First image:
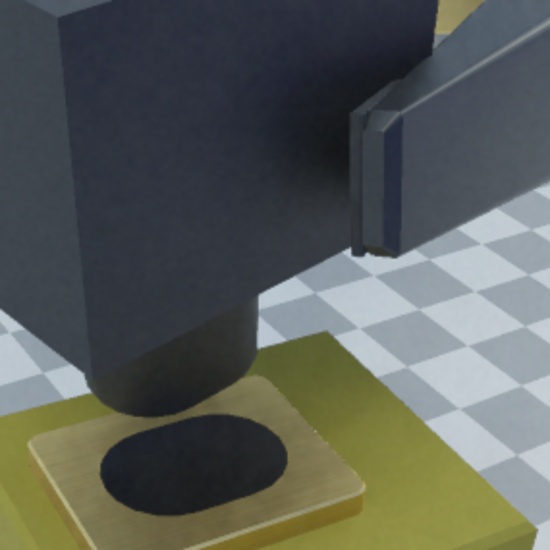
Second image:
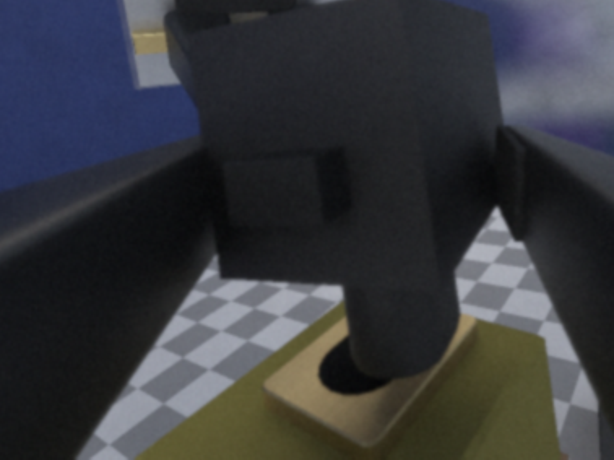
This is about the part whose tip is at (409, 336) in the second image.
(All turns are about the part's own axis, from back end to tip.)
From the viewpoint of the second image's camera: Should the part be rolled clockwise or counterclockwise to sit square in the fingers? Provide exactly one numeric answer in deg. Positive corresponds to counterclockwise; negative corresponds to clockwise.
23

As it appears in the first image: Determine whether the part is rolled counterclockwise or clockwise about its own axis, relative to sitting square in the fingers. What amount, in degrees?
Clockwise, 23°

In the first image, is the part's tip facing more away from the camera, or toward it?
Away
